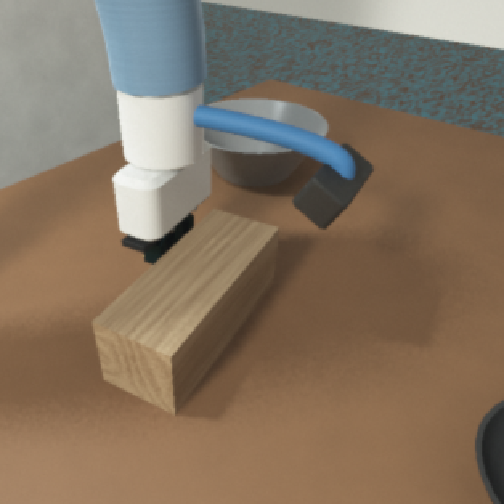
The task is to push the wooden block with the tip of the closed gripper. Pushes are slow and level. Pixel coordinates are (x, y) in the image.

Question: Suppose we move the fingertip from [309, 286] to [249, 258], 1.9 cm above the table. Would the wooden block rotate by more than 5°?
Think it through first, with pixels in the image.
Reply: In the image, it goes mostly left.
The center of mass is at [196, 298]. Projected to the push's height, it's at [197, 307].
The push's line passes above the center of mass.
Pushing left, above the center of mass, turns it counterclockwise.
Answer: Yes
